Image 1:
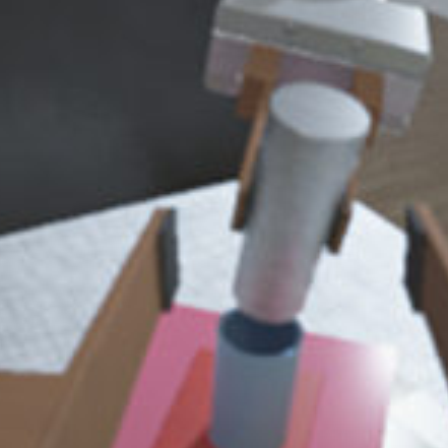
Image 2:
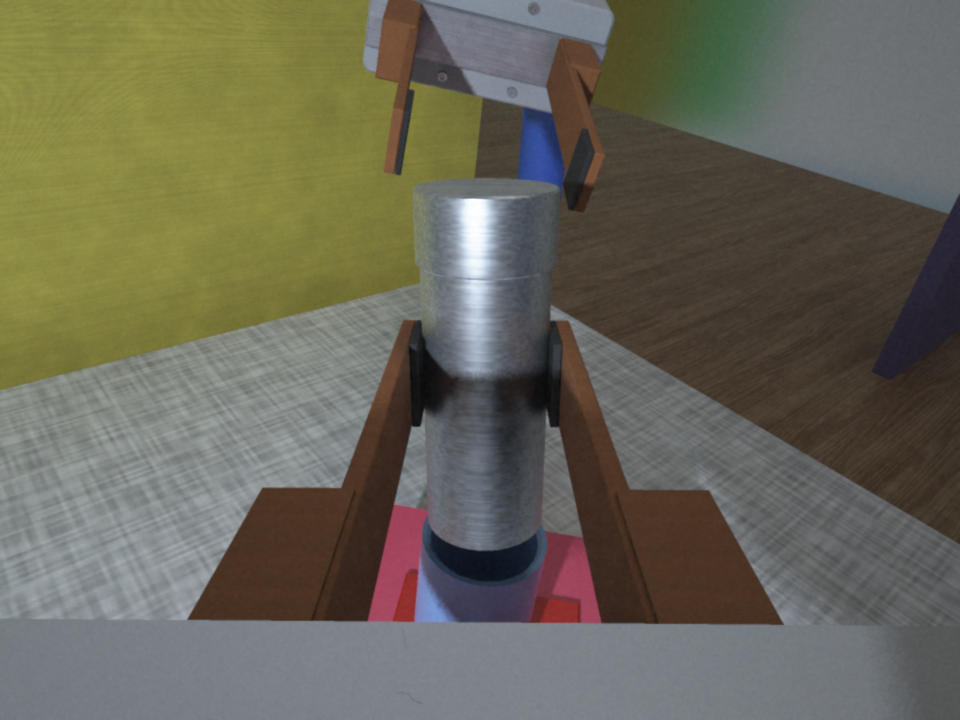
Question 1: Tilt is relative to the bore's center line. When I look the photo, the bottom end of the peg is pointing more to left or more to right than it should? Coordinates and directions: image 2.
right
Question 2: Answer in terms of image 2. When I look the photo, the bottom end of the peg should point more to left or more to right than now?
left
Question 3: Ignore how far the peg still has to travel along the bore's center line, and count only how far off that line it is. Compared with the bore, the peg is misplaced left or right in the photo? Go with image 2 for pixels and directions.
Left
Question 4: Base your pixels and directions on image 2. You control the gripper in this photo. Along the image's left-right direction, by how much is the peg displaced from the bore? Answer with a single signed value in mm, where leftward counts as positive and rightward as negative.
+1 mm
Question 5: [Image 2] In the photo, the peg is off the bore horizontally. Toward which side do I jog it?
The right side
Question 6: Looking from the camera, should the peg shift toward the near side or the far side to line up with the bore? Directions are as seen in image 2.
Far side
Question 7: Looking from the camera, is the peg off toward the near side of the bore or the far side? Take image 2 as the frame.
Near side
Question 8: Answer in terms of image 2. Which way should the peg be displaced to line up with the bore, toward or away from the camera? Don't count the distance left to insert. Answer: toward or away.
away
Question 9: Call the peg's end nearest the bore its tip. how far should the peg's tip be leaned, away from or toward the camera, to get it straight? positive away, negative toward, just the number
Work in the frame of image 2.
+10°
